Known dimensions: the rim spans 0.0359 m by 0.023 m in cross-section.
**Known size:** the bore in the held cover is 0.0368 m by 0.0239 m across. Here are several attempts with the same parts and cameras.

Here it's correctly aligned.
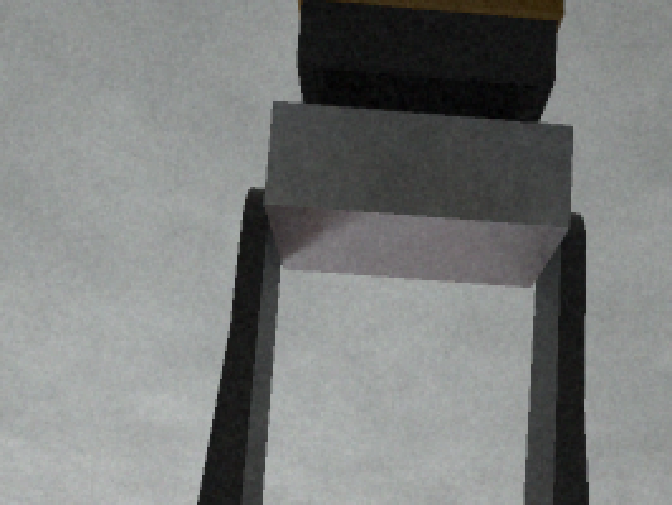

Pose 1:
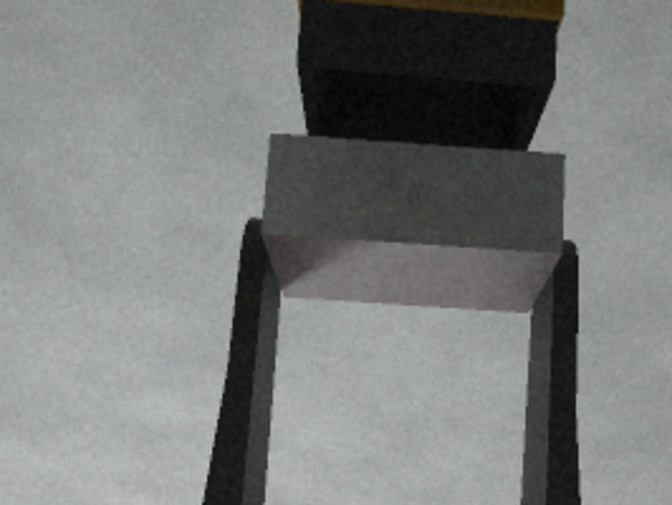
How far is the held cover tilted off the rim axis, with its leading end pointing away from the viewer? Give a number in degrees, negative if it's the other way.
2
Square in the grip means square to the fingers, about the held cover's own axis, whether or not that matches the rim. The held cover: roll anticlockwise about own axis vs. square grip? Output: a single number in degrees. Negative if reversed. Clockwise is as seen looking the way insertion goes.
0
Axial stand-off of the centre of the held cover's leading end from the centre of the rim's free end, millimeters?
10.5 mm

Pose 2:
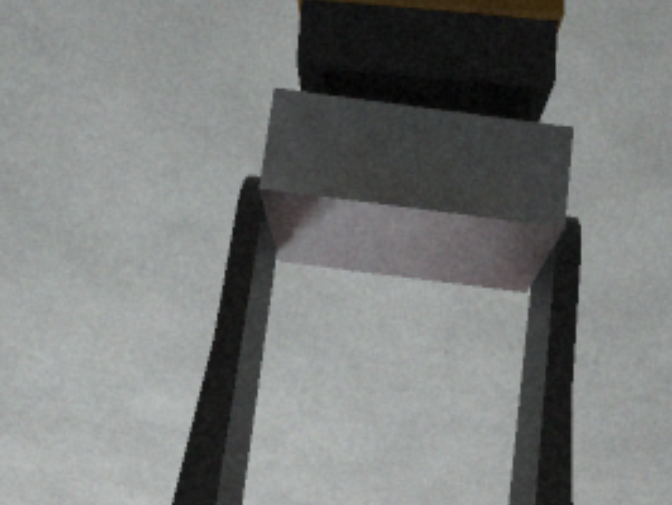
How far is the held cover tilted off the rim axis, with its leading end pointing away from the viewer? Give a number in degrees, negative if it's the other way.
2
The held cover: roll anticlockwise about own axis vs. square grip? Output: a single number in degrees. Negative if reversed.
0
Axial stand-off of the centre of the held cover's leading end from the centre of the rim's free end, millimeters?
6.7 mm

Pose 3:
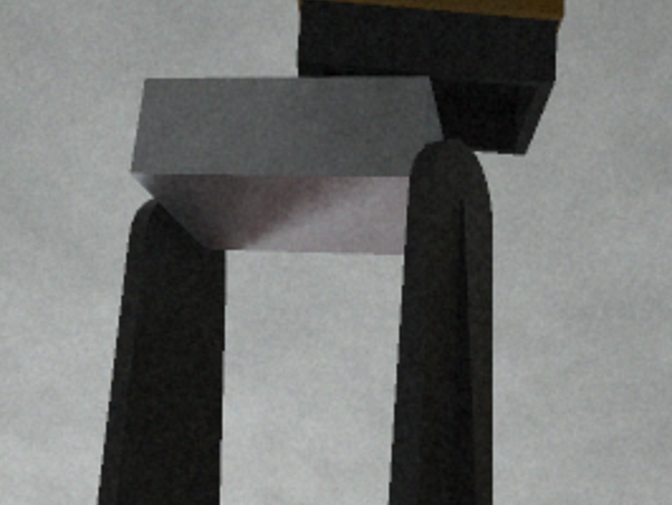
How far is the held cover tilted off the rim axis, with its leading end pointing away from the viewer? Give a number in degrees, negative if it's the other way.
2
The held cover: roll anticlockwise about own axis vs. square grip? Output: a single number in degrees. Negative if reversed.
-20
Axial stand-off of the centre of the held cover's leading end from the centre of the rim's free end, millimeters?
2.8 mm

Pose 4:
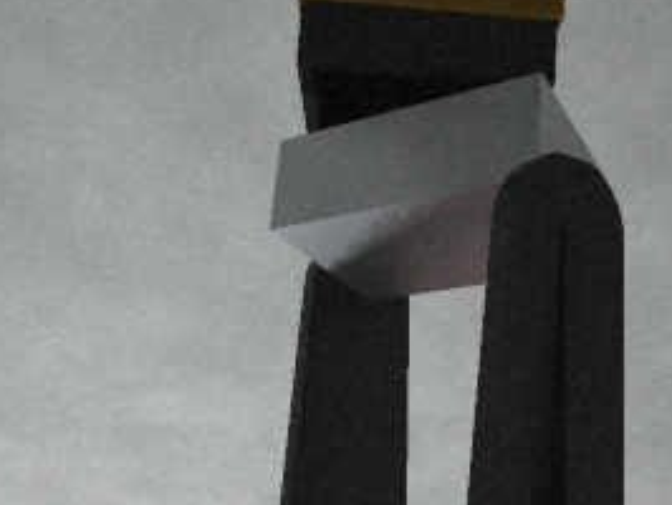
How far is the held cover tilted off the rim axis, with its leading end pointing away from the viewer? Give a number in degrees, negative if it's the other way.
6
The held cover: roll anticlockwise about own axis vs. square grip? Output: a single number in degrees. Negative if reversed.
-26
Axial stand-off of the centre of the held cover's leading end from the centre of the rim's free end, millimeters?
7.4 mm

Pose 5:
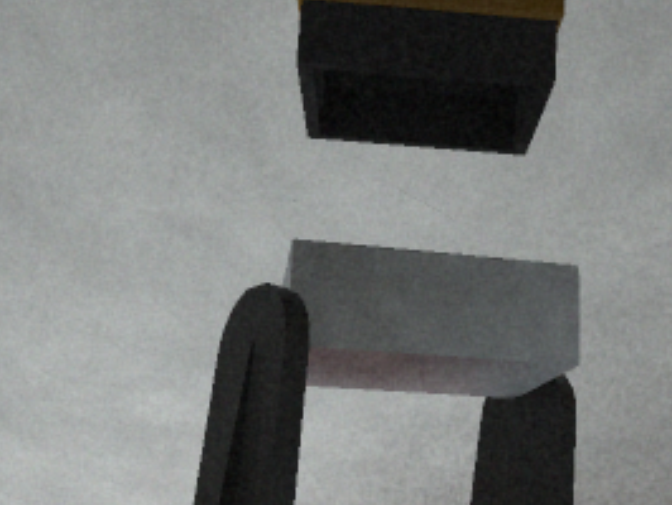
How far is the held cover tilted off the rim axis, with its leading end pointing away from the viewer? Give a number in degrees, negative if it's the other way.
1
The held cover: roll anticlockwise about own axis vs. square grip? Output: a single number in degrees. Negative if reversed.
27
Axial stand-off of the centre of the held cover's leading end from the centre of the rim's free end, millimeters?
24.9 mm

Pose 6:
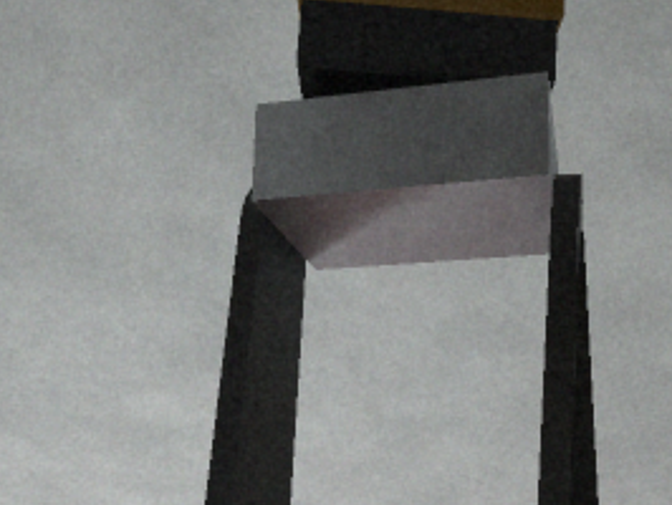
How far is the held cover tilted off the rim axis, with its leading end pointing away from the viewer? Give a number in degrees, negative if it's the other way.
2
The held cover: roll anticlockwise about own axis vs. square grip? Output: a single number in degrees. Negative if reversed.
0
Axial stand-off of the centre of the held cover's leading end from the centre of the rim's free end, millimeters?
3.8 mm

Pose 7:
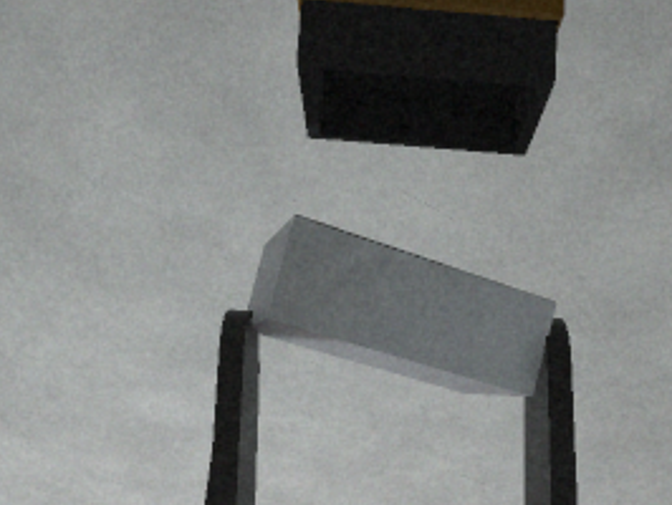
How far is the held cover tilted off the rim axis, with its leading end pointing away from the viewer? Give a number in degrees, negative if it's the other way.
-6
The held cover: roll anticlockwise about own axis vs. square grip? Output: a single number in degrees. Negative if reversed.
-15
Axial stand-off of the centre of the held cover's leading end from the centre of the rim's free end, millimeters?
22.5 mm
